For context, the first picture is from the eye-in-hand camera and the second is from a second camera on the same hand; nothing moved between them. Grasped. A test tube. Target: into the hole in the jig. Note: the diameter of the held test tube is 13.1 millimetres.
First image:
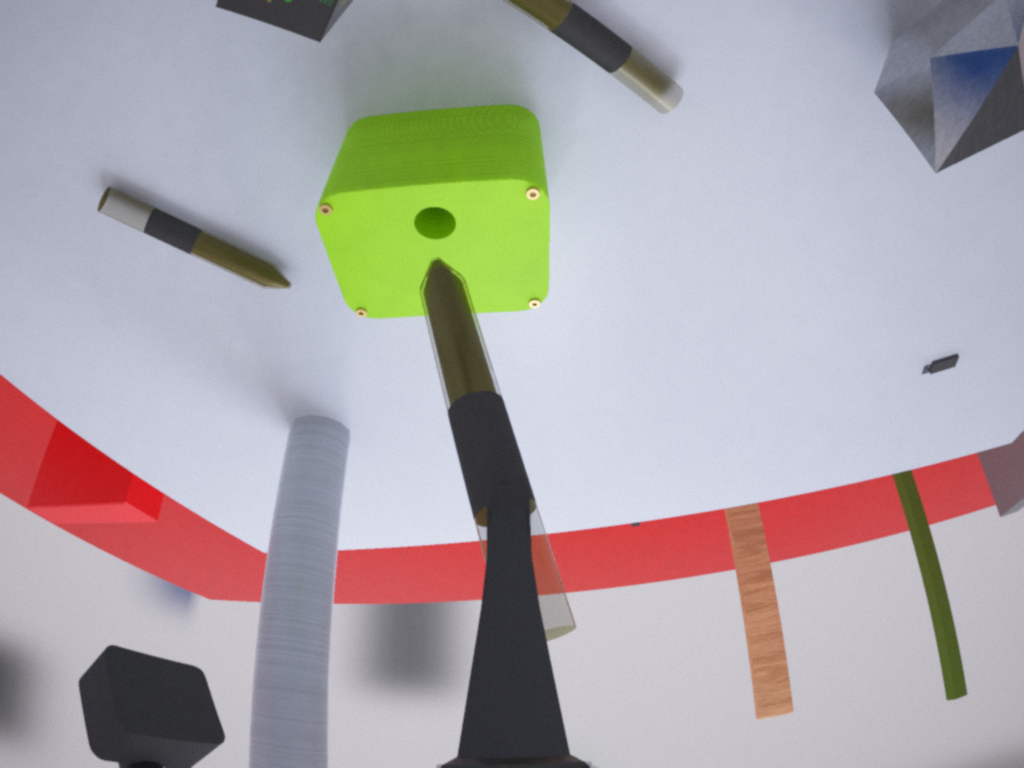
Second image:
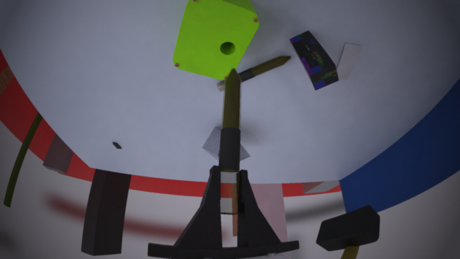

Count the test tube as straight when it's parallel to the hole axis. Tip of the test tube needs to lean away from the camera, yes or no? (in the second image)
Yes
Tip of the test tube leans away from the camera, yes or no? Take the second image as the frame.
No
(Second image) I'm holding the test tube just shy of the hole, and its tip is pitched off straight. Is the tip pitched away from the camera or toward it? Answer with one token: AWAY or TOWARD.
TOWARD
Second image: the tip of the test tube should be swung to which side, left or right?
left
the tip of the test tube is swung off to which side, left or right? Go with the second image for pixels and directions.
right
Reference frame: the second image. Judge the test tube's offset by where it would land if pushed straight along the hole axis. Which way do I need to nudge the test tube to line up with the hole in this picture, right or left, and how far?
Left, 4.1 mm
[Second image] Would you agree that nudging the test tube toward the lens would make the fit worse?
No
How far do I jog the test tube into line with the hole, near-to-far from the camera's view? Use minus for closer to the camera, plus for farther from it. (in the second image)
-5.1 mm
